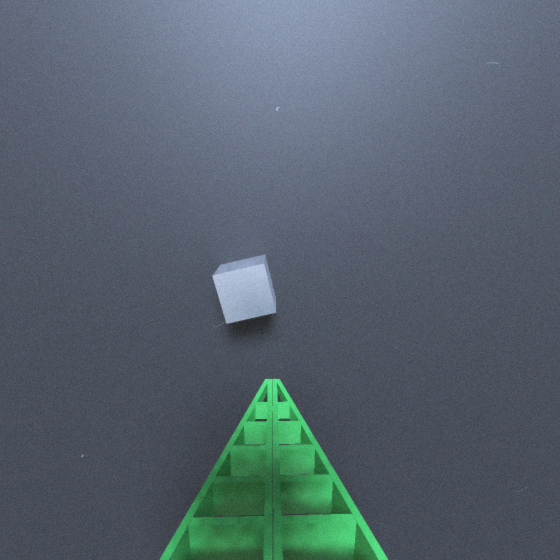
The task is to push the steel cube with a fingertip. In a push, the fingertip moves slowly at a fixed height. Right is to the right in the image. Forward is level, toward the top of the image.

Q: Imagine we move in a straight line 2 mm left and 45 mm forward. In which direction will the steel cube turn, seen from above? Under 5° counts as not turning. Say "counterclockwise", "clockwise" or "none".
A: counterclockwise

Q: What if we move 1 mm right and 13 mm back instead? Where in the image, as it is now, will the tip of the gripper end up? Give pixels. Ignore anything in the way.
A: (273, 404)

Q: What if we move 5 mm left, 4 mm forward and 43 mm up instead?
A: (259, 440)

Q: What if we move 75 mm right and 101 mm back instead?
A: (400, 533)
